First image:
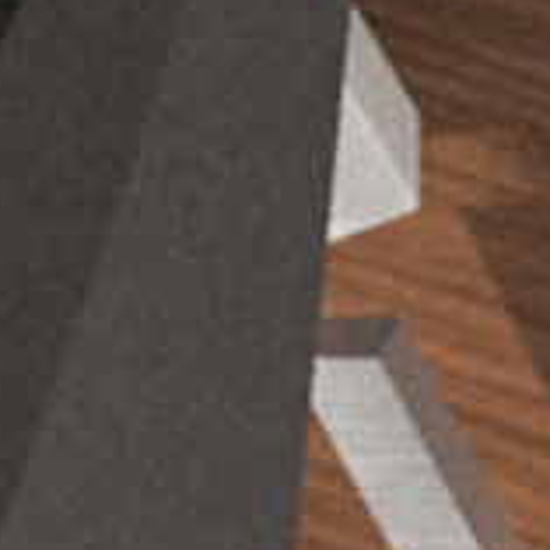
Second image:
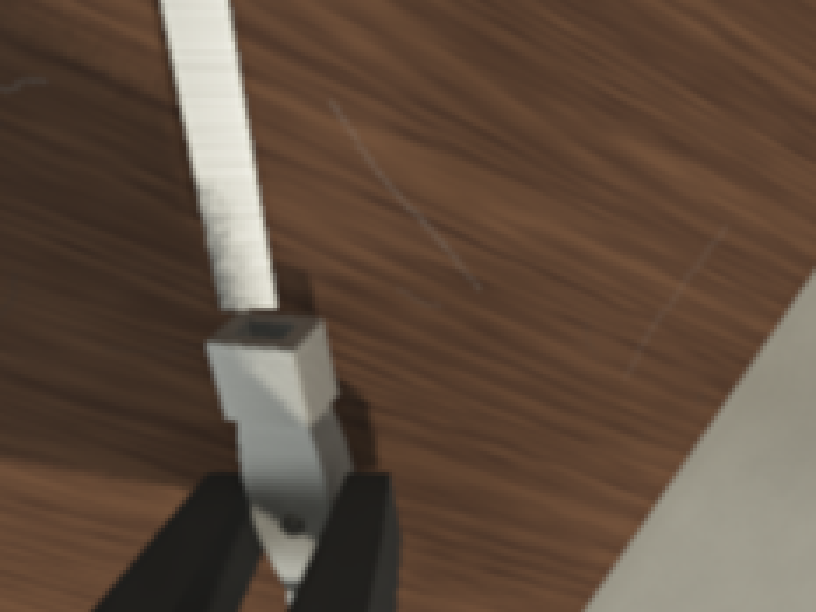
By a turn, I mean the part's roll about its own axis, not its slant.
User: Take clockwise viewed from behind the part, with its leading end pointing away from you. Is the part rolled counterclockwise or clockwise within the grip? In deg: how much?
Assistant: 11° counterclockwise
